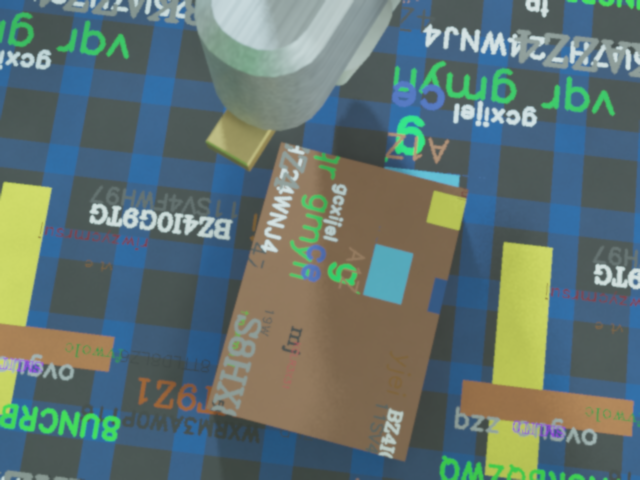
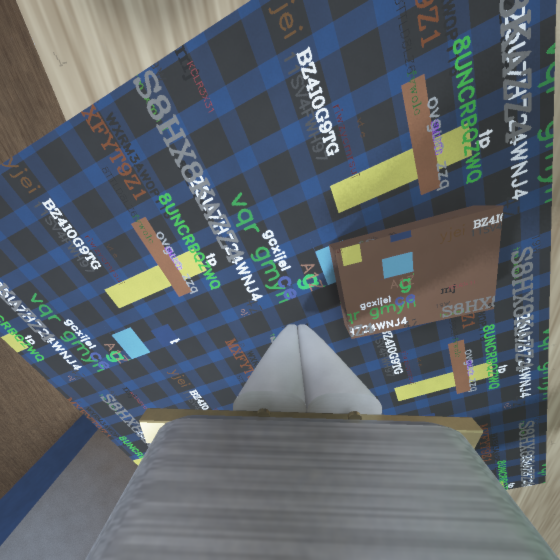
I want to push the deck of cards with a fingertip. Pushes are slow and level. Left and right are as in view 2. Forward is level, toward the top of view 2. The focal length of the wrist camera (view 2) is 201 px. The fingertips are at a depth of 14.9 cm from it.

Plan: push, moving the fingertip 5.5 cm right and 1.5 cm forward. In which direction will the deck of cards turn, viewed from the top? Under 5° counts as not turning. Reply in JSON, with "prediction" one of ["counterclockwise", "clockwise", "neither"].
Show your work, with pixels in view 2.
The push goes from [297, 328] to [375, 311].
In view 2, it goes mostly right.
The center of mass is at [409, 275].
The push's line passes below the center of mass.
Pushing right, below the center of mass, turns it counterclockwise.
Answer: {"prediction": "counterclockwise"}
